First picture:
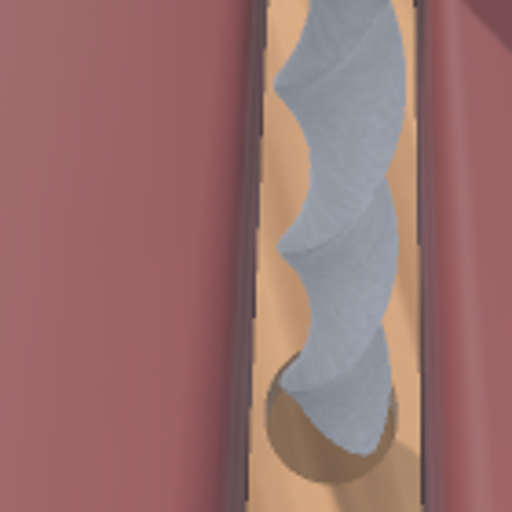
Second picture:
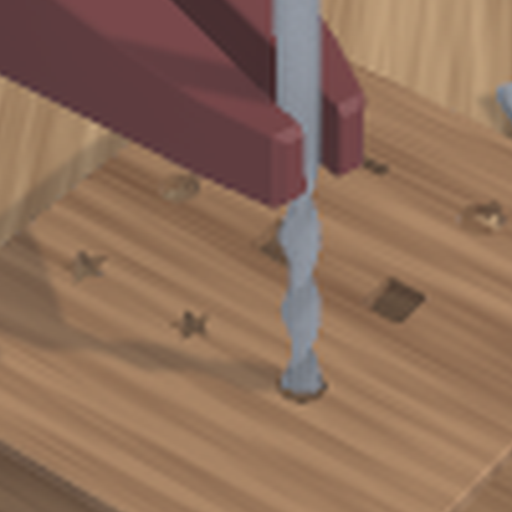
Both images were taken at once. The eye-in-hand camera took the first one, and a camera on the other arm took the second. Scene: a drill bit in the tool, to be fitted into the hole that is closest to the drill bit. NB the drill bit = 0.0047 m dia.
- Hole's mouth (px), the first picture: (331, 411)
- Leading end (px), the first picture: (335, 410)
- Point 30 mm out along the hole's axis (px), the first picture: (335, 35)
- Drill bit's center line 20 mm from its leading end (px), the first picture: (338, 178)
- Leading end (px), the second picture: (301, 385)
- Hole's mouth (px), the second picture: (302, 385)
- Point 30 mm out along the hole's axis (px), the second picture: (300, 197)
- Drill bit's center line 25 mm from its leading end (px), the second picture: (299, 230)
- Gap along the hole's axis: 0.2 mm
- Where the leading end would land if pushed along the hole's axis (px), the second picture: (301, 386)
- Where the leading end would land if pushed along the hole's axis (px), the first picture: (335, 411)
